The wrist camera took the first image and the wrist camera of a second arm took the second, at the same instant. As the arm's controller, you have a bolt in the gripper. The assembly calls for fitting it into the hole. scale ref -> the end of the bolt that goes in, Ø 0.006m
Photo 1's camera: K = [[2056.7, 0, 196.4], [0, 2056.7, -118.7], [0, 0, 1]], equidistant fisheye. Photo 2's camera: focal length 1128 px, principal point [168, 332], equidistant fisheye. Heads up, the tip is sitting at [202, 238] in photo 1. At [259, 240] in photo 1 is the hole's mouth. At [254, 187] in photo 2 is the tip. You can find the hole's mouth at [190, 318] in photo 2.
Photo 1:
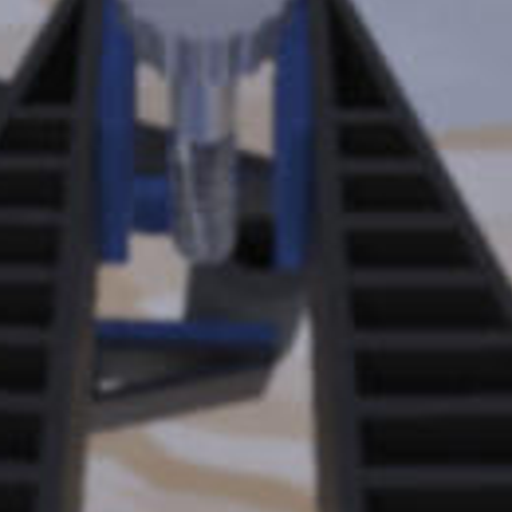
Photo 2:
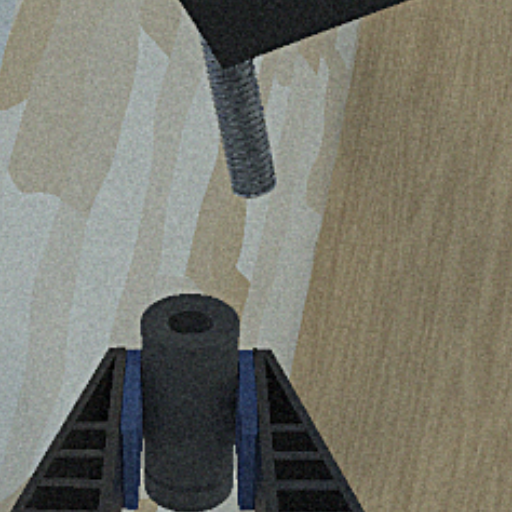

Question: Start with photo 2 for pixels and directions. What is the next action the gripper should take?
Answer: Tilt the bolt's rear end 12° right and 3° to the far side, pivoting on its tip. Move the bolt 8.3 mm left and 6.9 mm to the far side. Then guide it straight in.
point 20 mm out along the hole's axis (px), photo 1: [274, 177]
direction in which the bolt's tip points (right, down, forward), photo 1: [0.00, 0.64, 0.76]
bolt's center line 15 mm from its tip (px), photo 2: [233, 81]
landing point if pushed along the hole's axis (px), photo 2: [248, 346]
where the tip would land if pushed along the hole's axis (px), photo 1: [191, 311]
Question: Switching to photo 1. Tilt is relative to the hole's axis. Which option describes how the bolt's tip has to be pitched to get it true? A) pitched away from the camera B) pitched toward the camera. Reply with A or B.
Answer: A
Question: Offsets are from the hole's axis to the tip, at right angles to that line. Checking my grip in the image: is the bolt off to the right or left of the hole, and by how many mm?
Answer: Left, 5.6 mm
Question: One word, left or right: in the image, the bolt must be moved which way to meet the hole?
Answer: right
